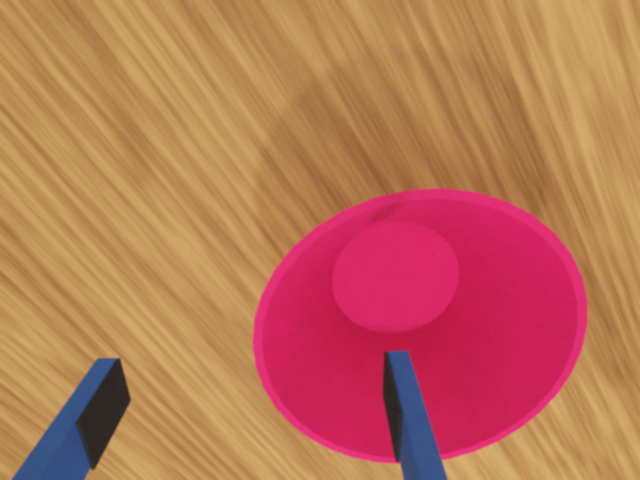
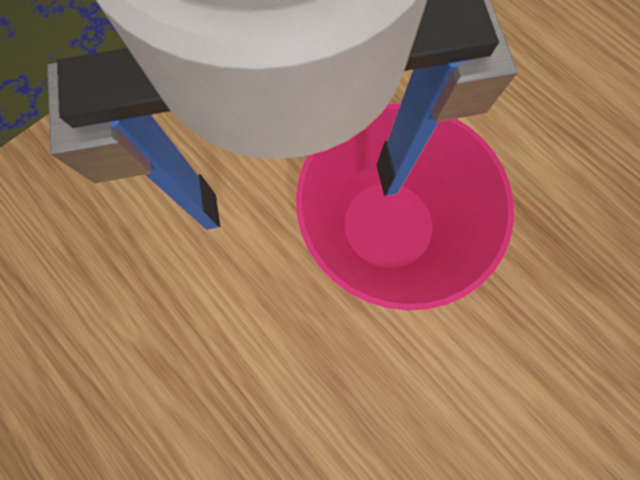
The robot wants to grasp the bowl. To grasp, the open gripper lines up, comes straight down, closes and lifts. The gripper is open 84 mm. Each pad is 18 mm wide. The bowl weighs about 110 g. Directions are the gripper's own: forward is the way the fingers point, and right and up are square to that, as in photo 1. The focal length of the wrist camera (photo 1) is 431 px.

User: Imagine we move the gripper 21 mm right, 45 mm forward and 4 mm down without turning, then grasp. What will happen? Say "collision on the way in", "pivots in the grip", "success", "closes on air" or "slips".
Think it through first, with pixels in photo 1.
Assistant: Open fingertips: [219, 311] and [417, 306]
Their height above the table: 32 mm
Way in: clear.
The fingers overlap it by 24 mm from their tips.
Width at the pads: 17 mm
Once gripped, the pads press on it about 15° from head-on.
Weight: about 110 g
Center of mass: [403, 303], 54 mm horizontally from the middle of where it's gripped
That's more twist than the pads can resist.
Answer: pivots in the grip

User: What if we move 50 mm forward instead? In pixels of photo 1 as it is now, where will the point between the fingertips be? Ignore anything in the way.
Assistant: [269, 296]

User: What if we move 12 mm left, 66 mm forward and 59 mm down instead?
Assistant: [257, 377]

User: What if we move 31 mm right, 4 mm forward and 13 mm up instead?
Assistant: [349, 332]

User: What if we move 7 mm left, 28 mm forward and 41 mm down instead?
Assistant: [254, 407]

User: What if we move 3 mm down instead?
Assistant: [255, 382]

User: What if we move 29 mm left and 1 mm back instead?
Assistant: [166, 379]
